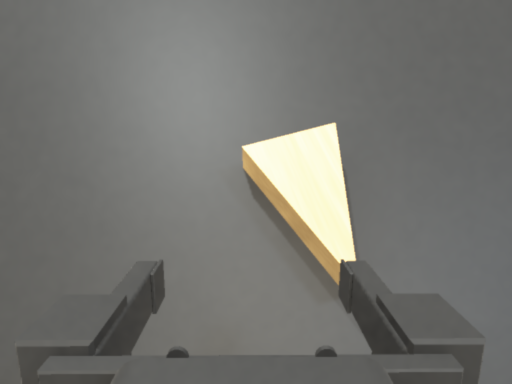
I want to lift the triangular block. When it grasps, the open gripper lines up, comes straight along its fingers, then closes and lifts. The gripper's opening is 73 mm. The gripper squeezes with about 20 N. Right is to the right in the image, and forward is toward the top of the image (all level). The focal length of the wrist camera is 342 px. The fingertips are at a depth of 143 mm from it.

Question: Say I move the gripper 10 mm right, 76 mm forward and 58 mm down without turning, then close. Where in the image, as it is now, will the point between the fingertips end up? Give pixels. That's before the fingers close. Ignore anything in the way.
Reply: (267, 186)

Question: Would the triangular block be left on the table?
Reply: Yes
